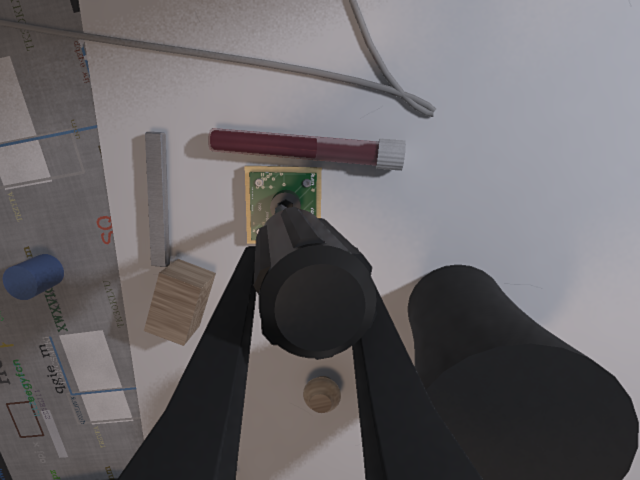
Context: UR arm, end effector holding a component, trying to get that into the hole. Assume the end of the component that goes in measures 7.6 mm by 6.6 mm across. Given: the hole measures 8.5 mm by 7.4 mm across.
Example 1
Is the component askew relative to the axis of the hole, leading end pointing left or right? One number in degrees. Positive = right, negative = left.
-6
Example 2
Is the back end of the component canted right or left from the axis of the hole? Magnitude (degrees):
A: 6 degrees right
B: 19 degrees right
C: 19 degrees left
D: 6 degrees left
A
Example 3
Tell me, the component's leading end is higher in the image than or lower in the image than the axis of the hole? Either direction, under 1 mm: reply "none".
lower
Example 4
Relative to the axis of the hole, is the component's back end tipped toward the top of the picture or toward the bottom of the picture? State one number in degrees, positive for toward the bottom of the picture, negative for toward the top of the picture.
-5
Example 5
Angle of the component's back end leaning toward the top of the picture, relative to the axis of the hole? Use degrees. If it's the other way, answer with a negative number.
5
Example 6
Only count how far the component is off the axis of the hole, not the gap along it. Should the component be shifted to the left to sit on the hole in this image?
No
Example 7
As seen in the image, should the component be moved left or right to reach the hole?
Right
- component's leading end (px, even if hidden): [281, 211]
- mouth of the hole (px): [285, 207]
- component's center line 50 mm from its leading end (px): [287, 225]
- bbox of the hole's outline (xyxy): [278, 200, 292, 214]
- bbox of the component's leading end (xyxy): [275, 205, 286, 217]
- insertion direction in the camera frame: [-0.04, -0.27, 0.96]
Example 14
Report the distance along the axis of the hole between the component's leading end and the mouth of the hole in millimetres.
Hard to tell when looking along the axis: roughly 0 to 16 mm. A look from the side would help.
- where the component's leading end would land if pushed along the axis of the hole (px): [281, 210]
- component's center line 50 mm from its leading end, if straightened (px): [275, 235]
